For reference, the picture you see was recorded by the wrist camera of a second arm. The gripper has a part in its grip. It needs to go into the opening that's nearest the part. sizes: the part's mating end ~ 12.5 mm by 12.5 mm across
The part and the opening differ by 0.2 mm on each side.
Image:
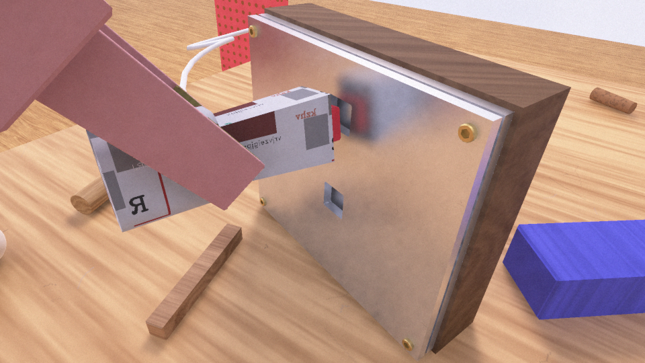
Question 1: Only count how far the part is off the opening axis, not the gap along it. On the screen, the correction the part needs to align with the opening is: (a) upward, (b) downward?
(a) upward
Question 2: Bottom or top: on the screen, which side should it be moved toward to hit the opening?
top
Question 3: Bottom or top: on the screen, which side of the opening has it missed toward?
bottom
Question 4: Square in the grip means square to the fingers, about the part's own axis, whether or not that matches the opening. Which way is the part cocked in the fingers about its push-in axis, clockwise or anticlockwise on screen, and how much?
anticlockwise, 11°
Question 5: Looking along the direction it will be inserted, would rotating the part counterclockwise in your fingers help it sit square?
No
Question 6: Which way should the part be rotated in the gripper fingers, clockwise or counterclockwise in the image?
Clockwise
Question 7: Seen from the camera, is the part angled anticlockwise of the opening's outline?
Yes
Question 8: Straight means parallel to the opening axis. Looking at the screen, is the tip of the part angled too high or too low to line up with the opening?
Too low
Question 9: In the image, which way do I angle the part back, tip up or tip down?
Tip up
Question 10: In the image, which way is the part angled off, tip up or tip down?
Tip down
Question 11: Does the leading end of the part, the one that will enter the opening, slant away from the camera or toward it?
toward
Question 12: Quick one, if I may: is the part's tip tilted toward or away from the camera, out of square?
Toward
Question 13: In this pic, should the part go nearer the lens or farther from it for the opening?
Nearer
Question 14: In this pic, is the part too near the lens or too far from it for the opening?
Too far
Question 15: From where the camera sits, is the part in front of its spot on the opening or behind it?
behind
